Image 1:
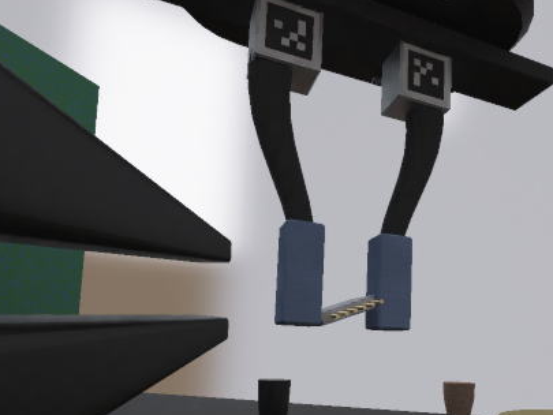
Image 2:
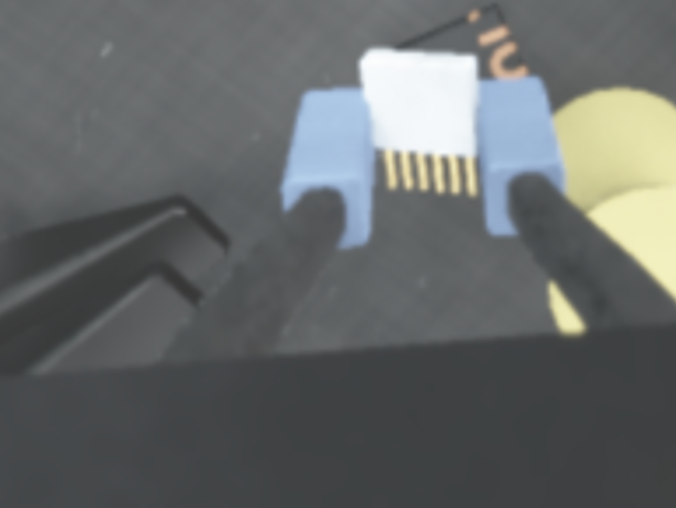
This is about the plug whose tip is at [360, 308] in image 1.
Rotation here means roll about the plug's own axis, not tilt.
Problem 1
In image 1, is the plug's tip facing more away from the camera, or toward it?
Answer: toward
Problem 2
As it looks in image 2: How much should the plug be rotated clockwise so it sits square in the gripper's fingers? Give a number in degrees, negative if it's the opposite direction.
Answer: -21
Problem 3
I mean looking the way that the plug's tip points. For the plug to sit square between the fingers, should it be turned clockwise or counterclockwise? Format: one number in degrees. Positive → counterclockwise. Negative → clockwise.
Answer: 21
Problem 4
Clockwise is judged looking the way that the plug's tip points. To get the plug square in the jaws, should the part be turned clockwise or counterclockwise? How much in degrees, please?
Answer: counterclockwise, 21°
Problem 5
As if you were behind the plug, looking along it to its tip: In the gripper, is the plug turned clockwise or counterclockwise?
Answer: clockwise
